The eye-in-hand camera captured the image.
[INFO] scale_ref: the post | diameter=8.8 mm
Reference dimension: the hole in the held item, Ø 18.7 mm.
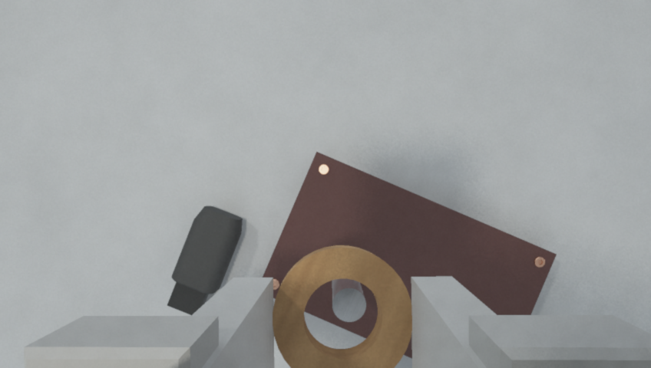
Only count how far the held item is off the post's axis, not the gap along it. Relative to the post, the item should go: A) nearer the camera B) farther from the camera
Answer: A
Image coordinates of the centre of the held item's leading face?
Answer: [341, 311]
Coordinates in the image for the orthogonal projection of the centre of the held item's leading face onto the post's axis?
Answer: [349, 308]
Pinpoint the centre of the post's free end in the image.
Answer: [349, 305]
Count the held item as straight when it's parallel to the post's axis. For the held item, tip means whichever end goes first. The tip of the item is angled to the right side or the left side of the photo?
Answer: It is angled to the left side.
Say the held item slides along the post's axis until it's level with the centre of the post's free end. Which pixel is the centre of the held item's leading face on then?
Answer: [340, 308]
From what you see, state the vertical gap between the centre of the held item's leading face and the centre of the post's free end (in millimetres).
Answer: 2.9 mm
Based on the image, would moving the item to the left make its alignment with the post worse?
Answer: Yes
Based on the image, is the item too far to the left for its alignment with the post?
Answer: Yes
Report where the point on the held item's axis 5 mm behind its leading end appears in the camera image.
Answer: [342, 316]
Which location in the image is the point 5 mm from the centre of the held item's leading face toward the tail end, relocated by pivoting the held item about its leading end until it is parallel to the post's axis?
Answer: [341, 317]
